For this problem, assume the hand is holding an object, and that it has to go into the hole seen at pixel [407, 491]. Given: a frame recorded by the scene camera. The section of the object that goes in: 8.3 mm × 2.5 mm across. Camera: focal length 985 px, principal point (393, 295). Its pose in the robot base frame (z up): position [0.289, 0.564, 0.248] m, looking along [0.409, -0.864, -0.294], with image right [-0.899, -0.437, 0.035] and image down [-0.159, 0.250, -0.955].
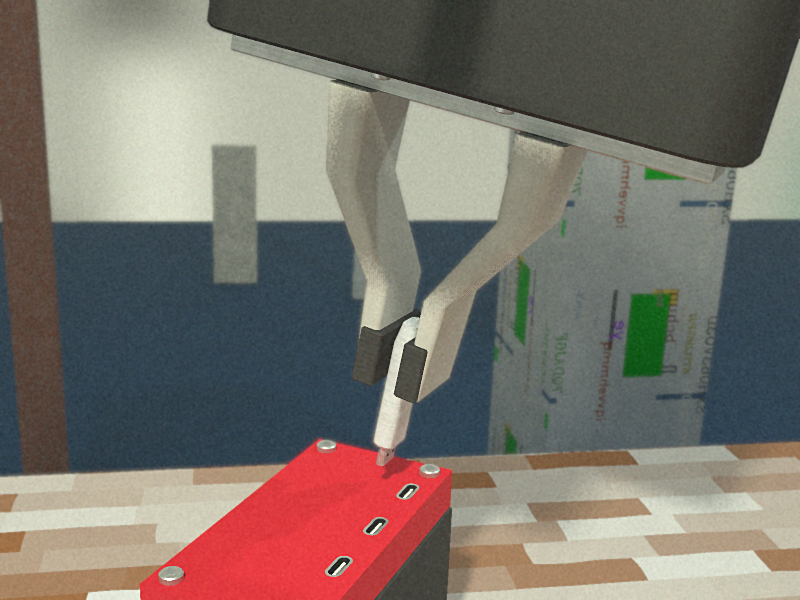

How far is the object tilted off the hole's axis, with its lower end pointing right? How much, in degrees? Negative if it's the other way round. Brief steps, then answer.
Lower end at (384, 460)
30 mm back along its center line: (404, 371)
If it were straight, that would be at (387, 367)
The difference has a component of 16.4 px right
At about 3.45 px/mm, that's 16.4 / 3.45 = 4.8 mm
Its top leans asin(4.8 / 30) = 9° that way, so its lower end points left
Final answer: -9
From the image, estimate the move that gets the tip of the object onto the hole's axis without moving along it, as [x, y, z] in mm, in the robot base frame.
[-8.3, 0.6, 0.0]
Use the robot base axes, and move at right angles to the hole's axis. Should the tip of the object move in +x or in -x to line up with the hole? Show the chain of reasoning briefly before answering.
Move right ≈ 7.3 mm, along [-0.91, -0.42, 0.00]
Move away from the camera ≈ -4.0 mm, along [0.42, -0.91, 0.00]
x: 7.3 × -0.91 + -4.0 × 0.42 = -8.3 mm
Final answer: -x
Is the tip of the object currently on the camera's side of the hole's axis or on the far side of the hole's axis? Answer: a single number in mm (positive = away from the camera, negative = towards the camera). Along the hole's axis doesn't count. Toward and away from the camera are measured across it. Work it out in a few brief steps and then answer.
Lower end at (384, 460), hole at (407, 491)
Gap along the axis ≈ 7.8 mm
Pushed straight in, it lands at (383, 484)
Its miss has a component of 6.5 px away from the camera
Scale that way ≈ 1.6 px/mm
Offset = 6.5 / 1.6 = 4.1 mm
Final answer: +4.1
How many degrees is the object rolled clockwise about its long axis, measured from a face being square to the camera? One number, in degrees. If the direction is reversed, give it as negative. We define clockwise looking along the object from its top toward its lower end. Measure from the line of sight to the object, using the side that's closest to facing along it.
+21
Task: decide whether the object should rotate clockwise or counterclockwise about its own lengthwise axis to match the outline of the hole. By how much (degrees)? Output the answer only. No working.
Counterclockwise, 2°
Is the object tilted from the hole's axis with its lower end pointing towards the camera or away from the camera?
Away
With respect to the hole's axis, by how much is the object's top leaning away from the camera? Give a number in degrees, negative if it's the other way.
-3
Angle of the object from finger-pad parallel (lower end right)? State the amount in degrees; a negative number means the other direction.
0
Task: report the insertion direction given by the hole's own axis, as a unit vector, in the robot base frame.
[0.00, 0.00, -1.00]
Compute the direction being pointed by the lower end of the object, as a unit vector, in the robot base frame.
[0.17, 0.01, -0.99]
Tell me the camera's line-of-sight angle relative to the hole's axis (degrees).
62°
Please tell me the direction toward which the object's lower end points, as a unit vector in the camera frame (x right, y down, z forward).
[-0.19, 0.92, 0.35]
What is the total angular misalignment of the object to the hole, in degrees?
10°
